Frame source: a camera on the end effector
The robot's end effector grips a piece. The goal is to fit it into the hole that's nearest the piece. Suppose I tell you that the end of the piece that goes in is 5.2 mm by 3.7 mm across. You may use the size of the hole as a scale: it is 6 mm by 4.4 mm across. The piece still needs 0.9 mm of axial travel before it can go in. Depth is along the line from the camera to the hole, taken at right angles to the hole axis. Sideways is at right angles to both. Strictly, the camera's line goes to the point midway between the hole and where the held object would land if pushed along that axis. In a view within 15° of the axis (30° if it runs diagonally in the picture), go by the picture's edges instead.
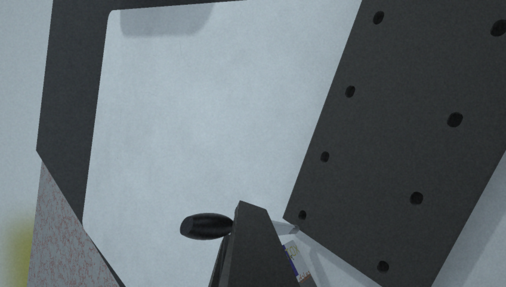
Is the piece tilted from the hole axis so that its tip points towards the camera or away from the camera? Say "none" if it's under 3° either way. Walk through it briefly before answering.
Tip at (295, 229)
50 mm back along its center line: (246, 227)
If it were straight, that would be at (232, 258)
The difference has a component of 20.3 px towards the camera
At about 1.78 px/mm, that's 20.3 / 1.78 = 11.4 mm
Its rear end leans asin(11.4 / 50) = 13° that way, so its tip points away from the camera
Final answer: away
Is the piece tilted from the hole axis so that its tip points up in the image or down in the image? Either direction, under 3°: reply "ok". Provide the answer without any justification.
down
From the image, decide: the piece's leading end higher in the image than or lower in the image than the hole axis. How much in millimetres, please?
lower, 5.3 mm
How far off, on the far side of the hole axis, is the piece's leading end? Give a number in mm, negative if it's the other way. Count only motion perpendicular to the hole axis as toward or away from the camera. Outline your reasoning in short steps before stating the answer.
Tip at (295, 229), hole at (302, 215)
Gap along the axis ≈ 0.9 mm
Pushed straight in, it lands at (296, 229)
Its miss has a component of 11.0 px away from the camera
Scale that way ≈ 1.54 px/mm
Offset = 11.0 / 1.54 = 7.1 mm
Final answer: 7.1
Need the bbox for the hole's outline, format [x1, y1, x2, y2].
[298, 210, 306, 220]
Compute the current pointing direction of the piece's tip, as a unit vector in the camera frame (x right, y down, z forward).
[0.52, 0.28, 0.81]
